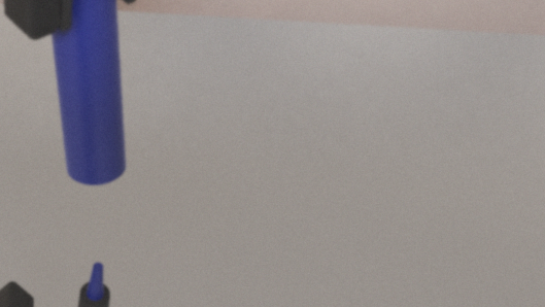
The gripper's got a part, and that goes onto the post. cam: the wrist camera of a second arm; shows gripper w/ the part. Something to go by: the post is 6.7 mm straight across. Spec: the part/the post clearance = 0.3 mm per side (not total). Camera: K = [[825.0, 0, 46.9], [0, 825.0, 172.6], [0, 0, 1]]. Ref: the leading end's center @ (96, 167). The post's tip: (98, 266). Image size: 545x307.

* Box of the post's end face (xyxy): [92, 262, 103, 270]
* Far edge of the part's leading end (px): (99, 150)
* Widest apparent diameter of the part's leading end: 60 px
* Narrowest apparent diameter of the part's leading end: 36 px
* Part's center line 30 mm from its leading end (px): (82, 2)
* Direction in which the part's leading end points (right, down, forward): [0.10, 0.79, 0.61]
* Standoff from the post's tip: 25 mm
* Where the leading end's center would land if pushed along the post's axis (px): (87, 261)
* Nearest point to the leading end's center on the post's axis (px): (108, 173)
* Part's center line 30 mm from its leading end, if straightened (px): (110, 19)
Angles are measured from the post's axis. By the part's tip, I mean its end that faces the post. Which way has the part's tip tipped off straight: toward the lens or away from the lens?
Toward the lens, by 8.1°.
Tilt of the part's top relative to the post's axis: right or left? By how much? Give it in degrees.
Left, 8.4 deg
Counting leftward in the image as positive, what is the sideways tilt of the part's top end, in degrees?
8.4°
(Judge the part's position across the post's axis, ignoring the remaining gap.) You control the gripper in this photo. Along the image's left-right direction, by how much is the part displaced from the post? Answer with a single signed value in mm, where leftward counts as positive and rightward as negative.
+2 mm
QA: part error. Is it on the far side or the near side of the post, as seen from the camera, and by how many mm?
Far side, 1 mm
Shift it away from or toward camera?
Toward
